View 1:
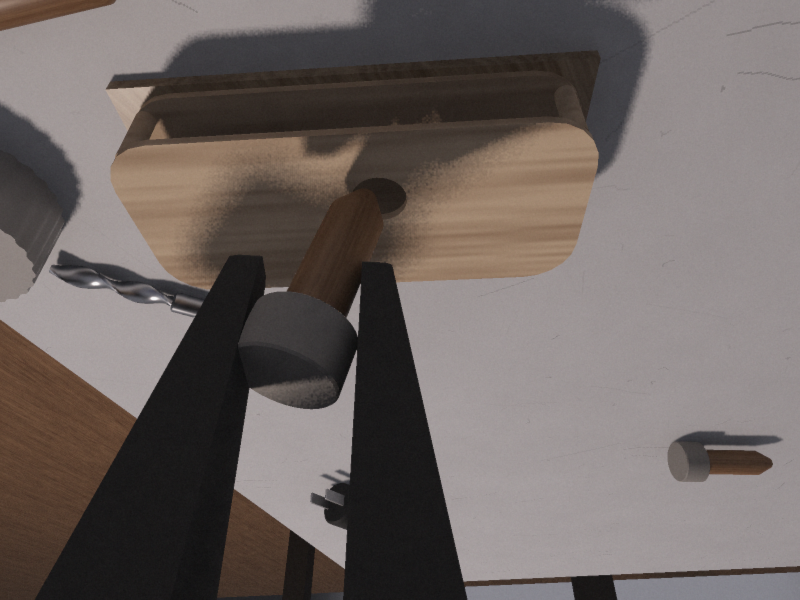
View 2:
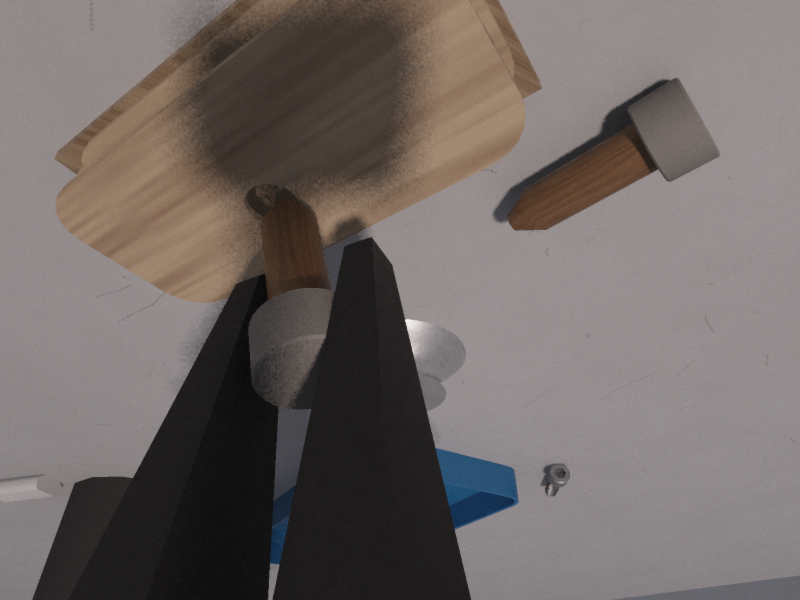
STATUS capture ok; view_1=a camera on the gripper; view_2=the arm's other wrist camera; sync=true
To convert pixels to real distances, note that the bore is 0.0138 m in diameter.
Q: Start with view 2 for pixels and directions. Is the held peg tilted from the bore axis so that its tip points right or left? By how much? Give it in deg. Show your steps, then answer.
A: Tip at [286, 207]
50 mm back along its center line: [310, 363]
If it were straight, that would be at [253, 385]
The difference has a component of 50.2 px right
At about 5.34 px/mm, that's 50.2 / 5.34 = 9.4 mm
Its back end leans asin(9.4 / 50) = 11° that way, so its tip points left
Answer: Left, 11 degrees
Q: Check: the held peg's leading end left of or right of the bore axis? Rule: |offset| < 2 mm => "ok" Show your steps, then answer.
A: Tip at [286, 207], bore at [272, 205]
Gap along the axis ≈ 0.8 mm
Pushed straight in, it lands at [286, 204]
Its miss has a component of 13.4 px right
Scale that way ≈ 4.11 px/mm
Offset = 13.4 / 4.11 = 3.3 mm
Answer: Right
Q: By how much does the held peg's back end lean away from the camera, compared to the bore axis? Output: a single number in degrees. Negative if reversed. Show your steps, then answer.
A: If it were straight, the held peg would be seen about 44° from end-on
It's seen about 35° from end-on
Its back end leans 44 - 35 = 9° towards the camera, so its tip points away from the camera
Answer: -9
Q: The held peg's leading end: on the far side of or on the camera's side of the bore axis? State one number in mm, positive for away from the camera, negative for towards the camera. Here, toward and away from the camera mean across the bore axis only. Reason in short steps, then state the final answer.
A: View 2: tip at [286, 207], bore at [272, 205]
View 1: tip at [366, 197], bore at [379, 199]
Let g be the gap along the axis, d the offset away from view 2's camera, and s the offset to the right in view 2
s ≈ 3.3 mm
In view 2 it looks -0.4 mm out along the axis: 0.7 g + 0.72 d - 0.01 s = -0.4
In view 1 it looks -0.5 mm out along the axis: 0.67 g - 0.53 d - 0.53 s = -0.5
Solving: g = 0.8 mm, d = -1.3 mm
Answer: -1.3
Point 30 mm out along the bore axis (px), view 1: [376, 294]
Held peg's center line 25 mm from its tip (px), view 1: [332, 270]
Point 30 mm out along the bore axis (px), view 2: [253, 300]
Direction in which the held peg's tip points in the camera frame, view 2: [-0.23, -0.70, 0.68]
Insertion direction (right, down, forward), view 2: [0.00, -0.79, 0.61]
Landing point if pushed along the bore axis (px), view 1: [366, 194]
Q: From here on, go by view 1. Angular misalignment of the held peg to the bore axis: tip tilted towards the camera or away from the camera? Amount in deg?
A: 0 degrees
